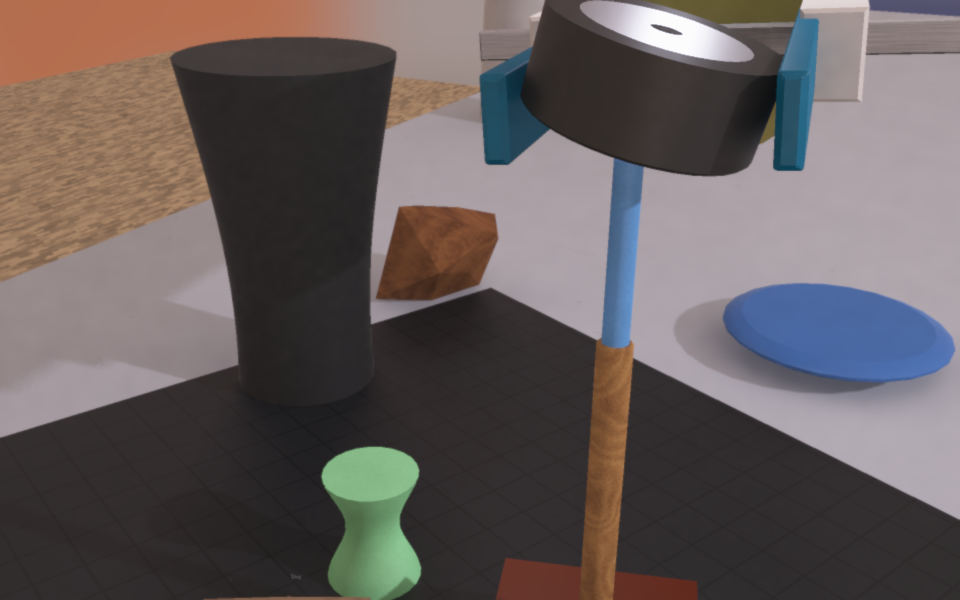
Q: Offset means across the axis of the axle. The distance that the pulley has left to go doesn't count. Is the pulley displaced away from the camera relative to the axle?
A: No

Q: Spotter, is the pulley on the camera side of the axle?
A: Yes

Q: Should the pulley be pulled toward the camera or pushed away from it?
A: pushed

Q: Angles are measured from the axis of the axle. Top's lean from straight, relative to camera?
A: 3° toward the camera.

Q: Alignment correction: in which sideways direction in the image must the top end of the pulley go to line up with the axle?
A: Left

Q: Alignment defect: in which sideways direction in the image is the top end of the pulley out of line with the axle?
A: Right

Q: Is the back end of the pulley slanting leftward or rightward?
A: It slants rightward.

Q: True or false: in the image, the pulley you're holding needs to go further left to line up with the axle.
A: True

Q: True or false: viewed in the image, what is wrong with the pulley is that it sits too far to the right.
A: True

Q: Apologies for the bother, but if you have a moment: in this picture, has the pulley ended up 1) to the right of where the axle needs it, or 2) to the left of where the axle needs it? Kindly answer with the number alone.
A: 1
